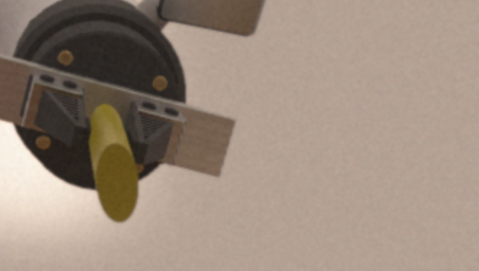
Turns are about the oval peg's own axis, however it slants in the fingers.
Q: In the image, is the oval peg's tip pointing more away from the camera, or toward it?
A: toward
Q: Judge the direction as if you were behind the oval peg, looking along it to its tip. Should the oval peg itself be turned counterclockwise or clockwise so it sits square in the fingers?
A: counterclockwise
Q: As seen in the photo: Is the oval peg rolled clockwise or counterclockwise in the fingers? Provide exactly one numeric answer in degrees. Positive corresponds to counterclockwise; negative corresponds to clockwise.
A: +19
